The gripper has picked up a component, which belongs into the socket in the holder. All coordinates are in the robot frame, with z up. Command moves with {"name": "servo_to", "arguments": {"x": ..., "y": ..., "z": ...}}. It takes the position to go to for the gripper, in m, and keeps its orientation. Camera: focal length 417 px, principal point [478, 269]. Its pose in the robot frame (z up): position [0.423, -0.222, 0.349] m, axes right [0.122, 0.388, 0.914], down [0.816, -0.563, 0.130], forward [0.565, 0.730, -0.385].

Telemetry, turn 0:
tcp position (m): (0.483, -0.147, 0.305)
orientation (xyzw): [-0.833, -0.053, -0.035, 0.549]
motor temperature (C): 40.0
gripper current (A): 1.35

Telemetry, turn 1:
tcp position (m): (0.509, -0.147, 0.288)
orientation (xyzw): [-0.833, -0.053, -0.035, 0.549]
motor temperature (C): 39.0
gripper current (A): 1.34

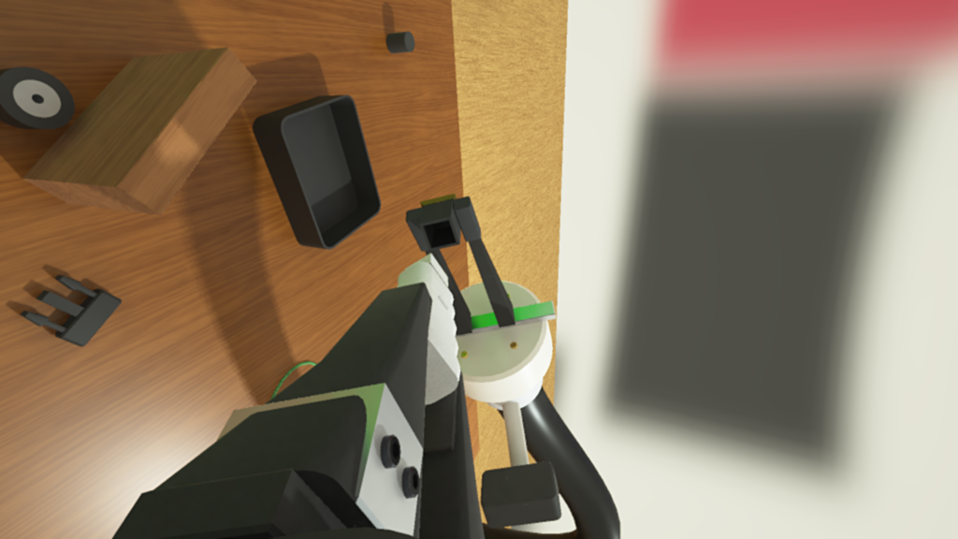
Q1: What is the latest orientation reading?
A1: [-0.833, -0.053, -0.035, 0.549]
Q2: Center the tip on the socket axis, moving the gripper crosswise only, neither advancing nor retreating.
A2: {"name": "servo_to", "arguments": {"x": 0.509, "y": -0.146, "z": 0.291}}
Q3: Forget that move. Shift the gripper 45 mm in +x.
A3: {"name": "servo_to", "arguments": {"x": 0.554, "y": -0.147, "z": 0.288}}
